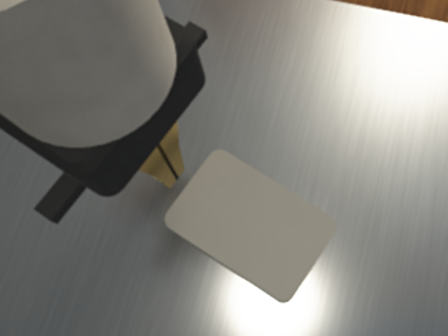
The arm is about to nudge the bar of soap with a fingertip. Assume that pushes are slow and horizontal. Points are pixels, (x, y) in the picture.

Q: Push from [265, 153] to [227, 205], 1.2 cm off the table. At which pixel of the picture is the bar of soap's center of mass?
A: [251, 227]

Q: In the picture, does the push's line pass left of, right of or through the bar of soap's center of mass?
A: Left of it

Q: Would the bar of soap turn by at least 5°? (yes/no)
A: yes
